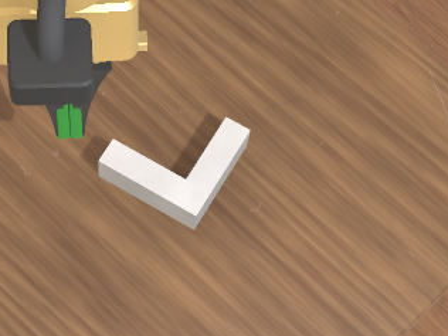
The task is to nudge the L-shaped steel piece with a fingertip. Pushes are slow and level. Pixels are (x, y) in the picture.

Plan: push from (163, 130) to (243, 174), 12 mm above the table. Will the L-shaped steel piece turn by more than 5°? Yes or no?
Yes
